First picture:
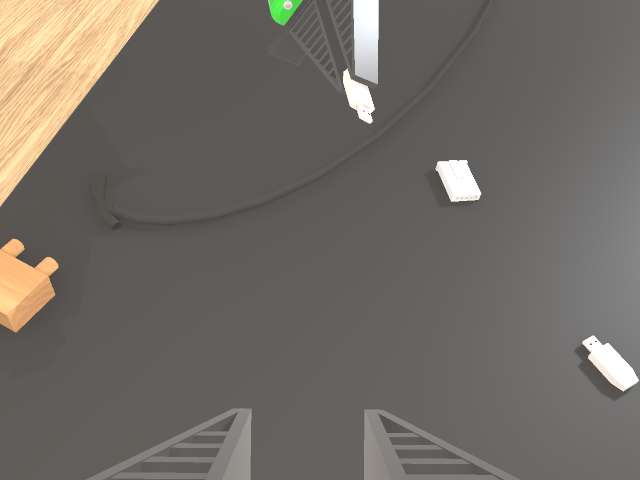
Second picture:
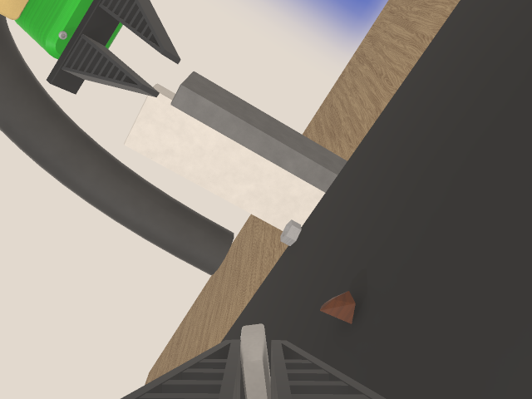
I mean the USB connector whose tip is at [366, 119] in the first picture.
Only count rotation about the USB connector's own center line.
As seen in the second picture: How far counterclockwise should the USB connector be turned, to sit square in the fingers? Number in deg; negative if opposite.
-8
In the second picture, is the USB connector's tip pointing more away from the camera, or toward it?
Away
